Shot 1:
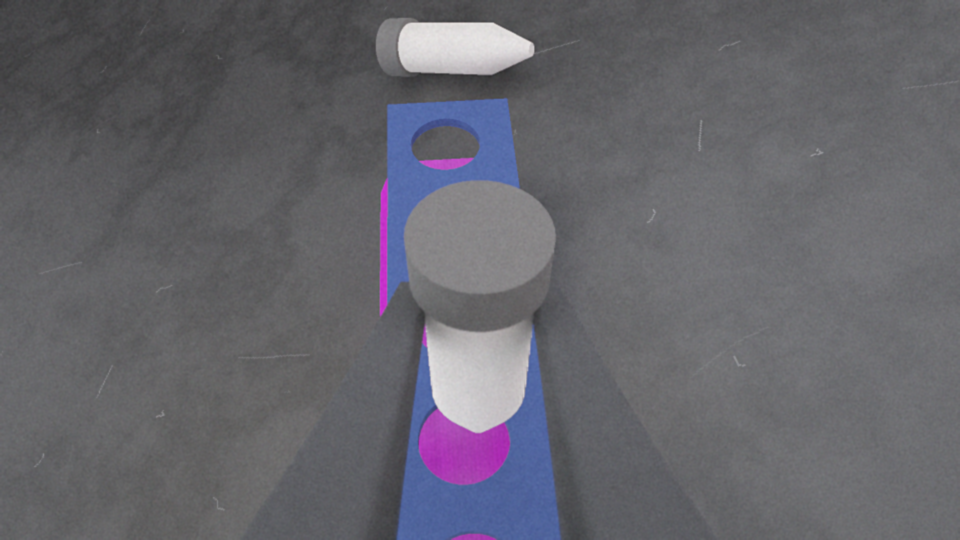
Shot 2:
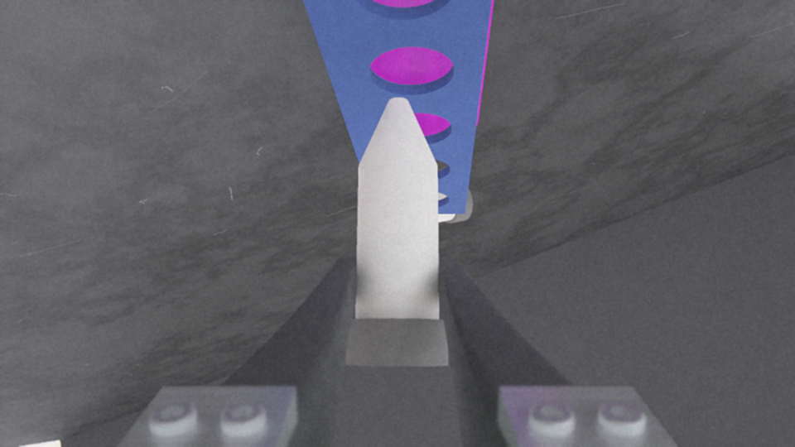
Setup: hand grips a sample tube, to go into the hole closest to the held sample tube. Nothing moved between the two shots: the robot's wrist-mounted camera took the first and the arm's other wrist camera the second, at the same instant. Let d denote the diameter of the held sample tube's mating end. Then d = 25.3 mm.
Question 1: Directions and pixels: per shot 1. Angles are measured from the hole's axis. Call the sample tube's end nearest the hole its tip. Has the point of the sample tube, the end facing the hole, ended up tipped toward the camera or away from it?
Toward the camera
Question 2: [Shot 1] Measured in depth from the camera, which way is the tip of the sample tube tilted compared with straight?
Toward the camera
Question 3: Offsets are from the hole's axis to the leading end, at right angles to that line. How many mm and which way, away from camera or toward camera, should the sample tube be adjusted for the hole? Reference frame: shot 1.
0.8 mm toward the camera.
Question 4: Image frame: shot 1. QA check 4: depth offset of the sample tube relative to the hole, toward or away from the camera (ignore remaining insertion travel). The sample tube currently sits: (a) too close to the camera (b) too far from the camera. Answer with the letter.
b
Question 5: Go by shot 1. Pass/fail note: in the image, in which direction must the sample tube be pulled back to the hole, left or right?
Left
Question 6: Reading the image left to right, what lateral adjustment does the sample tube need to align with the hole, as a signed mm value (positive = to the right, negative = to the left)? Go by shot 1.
-4.4 mm
